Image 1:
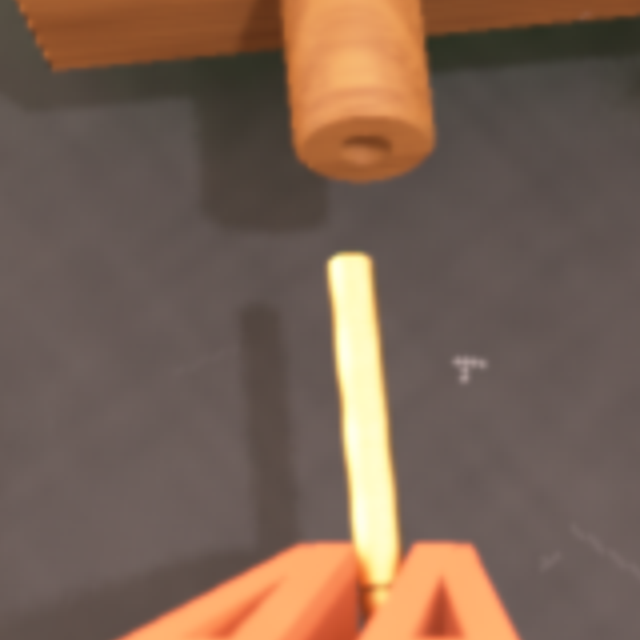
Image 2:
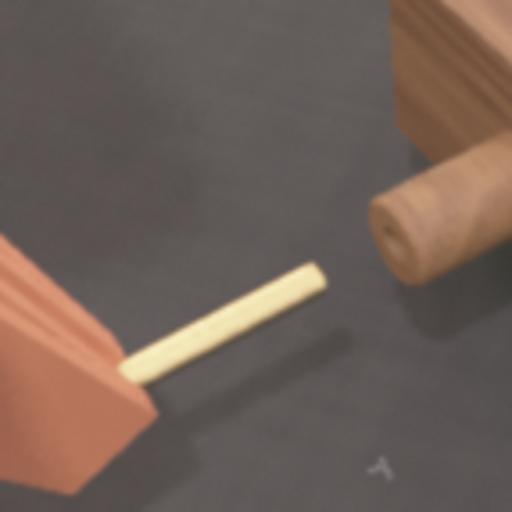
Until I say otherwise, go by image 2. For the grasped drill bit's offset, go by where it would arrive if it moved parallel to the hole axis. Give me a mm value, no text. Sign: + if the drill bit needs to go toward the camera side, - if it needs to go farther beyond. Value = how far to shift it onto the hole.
2
